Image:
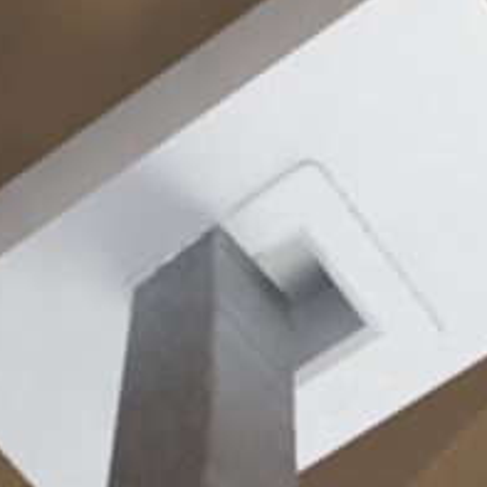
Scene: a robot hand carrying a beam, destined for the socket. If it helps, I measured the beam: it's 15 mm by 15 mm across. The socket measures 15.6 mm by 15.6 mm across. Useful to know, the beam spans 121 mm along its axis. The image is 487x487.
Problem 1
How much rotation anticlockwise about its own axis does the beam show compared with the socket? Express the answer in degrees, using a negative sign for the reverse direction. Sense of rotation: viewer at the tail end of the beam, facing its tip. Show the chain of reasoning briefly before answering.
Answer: Across its tip, its midline runs from (168, 333) to (257, 264)
Matched to the socket, that would run from (165, 330) to (260, 267)
So it's rolled about 4° anticlockwise
=> 4
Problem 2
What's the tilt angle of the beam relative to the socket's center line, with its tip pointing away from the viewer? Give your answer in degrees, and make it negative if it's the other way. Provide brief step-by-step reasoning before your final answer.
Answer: If it were straight, the beam would be seen about 25° from end-on
It's seen about 25° from end-on
Its tail end leans 25 - 25 = 0°
=> 0
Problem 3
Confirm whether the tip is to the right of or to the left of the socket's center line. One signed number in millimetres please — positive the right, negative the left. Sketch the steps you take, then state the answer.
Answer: Tip at (212, 299), socket at (284, 317)
Gap along the axis ≈ 0.4 mm
Pushed straight in, it lands at (212, 298)
Its miss has a component of 71.9 px to the left
Scale that way ≈ 7.81 px/mm
Offset = 71.9 / 7.81 = 9.2 mm
=> -9.2
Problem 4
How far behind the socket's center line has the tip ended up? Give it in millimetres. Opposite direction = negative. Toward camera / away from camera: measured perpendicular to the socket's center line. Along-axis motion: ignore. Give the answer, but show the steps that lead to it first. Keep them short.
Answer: Tip at (212, 299), socket at (284, 317)
Gap along the axis ≈ 0.4 mm
Pushed straight in, it lands at (212, 298)
Its miss has a component of 19.0 px toward the viewer
Scale that way ≈ 7.1 px/mm
Offset = 19.0 / 7.1 = 2.7 mm
=> -2.7
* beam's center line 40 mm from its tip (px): (204, 452)
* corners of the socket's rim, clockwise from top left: (199, 305), (298, 239), (368, 330), (270, 393)
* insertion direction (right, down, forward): [0.00, -0.49, 0.87]
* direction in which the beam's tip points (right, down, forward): [0.00, -0.49, 0.87]
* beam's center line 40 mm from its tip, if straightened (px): (204, 452)
